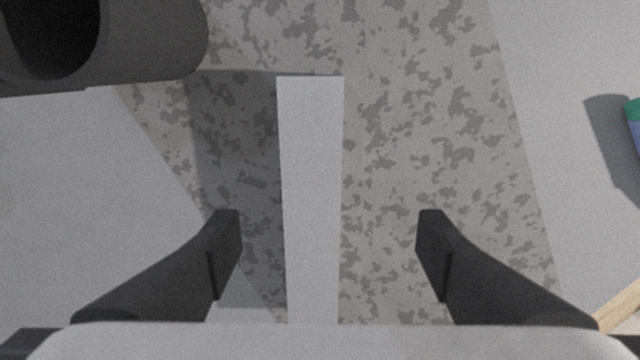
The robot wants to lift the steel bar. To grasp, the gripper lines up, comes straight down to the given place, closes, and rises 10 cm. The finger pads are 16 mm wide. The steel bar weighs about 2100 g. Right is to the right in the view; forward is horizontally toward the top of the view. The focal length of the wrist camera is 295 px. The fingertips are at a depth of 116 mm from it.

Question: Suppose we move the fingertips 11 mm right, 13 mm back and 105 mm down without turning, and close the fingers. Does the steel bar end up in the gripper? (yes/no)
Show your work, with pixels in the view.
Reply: Open fingertips: (295, 173) and (388, 173)
Their height above the table: 15 mm
Way in: a finger hits the steel bar at (282, 193).
Answer: no

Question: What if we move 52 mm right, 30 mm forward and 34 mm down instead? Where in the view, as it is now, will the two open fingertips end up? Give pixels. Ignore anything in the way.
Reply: (365, 137) and (516, 136)

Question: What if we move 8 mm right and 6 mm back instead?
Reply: (261, 243) and (434, 243)

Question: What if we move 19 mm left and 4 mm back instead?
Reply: (196, 238) and (367, 239)

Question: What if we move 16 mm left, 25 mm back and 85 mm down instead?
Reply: (254, 199) and (353, 199)

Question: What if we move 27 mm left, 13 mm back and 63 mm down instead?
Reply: (227, 196) and (340, 195)

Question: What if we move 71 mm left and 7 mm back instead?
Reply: (70, 243) and (237, 244)

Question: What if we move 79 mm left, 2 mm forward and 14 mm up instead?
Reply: (7, 243) and (199, 244)
